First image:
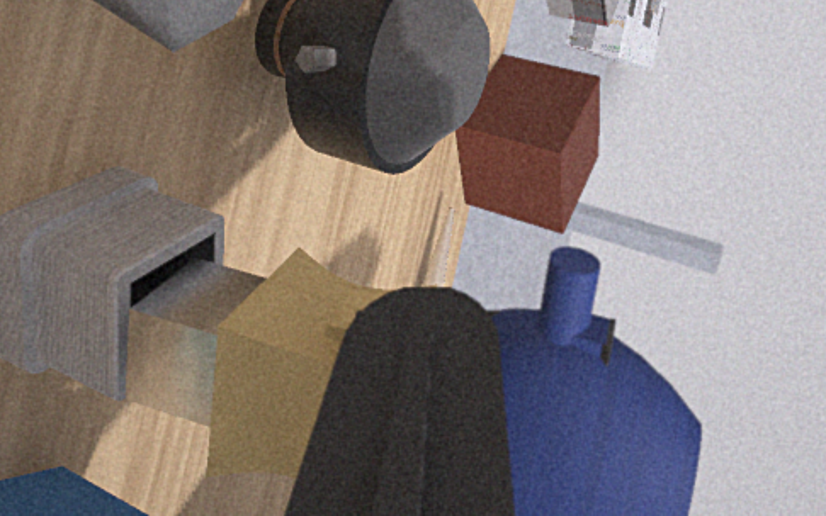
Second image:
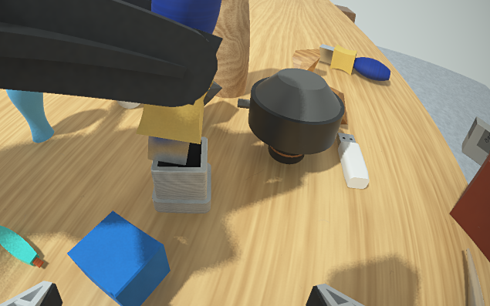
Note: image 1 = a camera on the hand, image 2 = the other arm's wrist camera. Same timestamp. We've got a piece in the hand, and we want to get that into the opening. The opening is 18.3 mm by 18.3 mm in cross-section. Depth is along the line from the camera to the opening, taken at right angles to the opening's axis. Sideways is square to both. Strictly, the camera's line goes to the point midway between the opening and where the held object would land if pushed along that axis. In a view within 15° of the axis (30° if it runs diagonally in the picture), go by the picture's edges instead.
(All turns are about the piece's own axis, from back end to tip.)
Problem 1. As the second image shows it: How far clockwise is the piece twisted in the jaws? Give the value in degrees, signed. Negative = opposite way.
17
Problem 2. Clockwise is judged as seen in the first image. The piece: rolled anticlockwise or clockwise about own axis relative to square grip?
Clockwise
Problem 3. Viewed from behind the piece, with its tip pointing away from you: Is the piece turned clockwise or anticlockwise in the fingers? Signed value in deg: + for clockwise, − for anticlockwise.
17
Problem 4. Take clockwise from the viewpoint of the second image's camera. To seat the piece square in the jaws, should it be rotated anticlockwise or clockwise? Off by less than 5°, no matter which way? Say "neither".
Anticlockwise
